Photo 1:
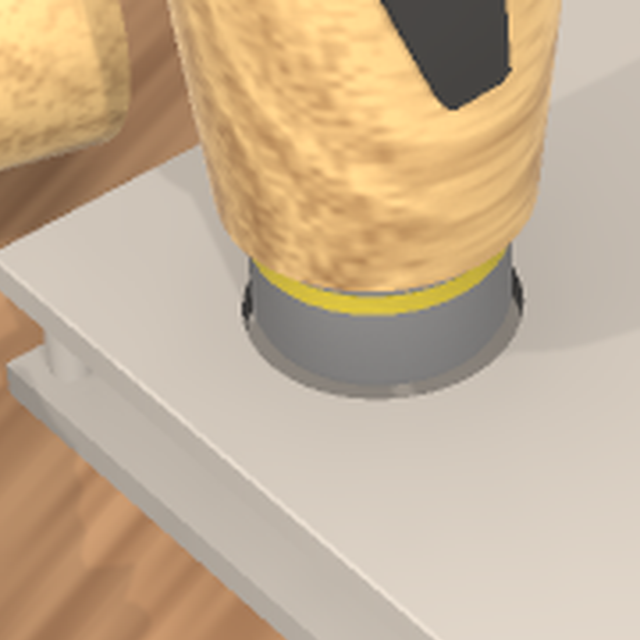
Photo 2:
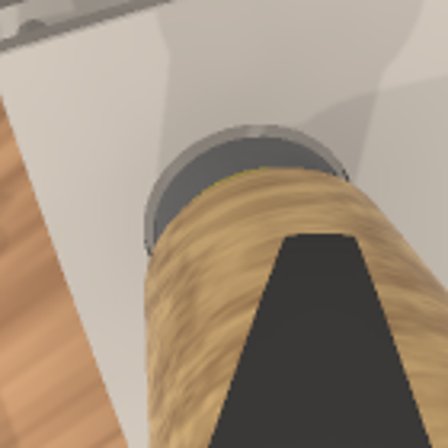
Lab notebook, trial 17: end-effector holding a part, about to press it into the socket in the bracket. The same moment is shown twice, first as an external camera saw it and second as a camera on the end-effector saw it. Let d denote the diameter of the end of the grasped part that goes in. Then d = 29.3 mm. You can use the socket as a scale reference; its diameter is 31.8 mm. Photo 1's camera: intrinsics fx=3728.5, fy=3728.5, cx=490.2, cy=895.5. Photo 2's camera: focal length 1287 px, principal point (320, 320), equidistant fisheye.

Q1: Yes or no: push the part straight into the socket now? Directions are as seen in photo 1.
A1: Yes. It's lined up and straight, so push it straight in.
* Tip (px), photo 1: (382, 301)
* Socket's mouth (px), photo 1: (382, 303)
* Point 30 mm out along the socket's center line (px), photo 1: (371, 88)
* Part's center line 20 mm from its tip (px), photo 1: (375, 161)
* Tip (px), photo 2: (250, 221)
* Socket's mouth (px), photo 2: (250, 221)
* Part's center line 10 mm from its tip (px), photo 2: (263, 256)
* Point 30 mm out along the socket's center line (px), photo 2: (293, 336)
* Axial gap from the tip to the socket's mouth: 0 mm
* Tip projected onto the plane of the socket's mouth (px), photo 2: (250, 220)
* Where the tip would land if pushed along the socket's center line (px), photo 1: (382, 303)
